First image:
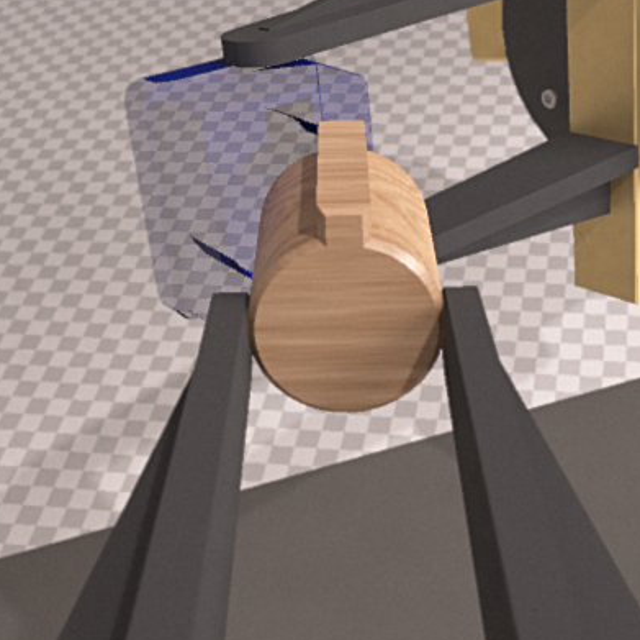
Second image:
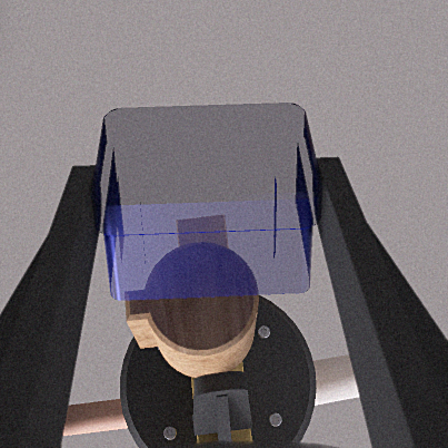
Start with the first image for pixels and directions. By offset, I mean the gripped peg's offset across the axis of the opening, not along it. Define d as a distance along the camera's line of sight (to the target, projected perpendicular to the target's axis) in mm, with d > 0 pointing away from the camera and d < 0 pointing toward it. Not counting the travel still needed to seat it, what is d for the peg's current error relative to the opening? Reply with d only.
-3
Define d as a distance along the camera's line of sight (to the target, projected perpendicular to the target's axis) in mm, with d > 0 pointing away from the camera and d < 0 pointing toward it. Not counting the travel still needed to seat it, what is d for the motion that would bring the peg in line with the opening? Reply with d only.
3
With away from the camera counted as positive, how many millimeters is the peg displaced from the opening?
-3 mm
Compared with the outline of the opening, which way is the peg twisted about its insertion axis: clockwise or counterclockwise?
It's twisted clockwise.
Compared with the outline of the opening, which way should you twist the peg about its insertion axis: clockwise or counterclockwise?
Twist it counterclockwise.
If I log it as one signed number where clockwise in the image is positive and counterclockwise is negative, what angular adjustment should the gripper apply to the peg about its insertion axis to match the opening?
-4.2°
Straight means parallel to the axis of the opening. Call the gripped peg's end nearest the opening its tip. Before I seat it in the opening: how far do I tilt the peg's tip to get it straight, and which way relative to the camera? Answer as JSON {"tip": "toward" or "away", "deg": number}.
{"tip": "toward", "deg": 28.1}
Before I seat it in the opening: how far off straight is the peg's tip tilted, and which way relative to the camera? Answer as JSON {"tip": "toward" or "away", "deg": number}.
{"tip": "away", "deg": 28.1}
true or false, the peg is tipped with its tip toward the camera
false
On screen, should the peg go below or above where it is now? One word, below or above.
below
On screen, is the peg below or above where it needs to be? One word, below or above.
above
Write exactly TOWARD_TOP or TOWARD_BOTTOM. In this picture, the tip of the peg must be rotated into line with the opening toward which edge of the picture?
TOWARD_BOTTOM
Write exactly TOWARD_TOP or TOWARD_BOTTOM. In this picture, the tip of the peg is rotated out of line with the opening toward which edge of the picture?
TOWARD_TOP
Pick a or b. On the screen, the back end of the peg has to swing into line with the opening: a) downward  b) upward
b
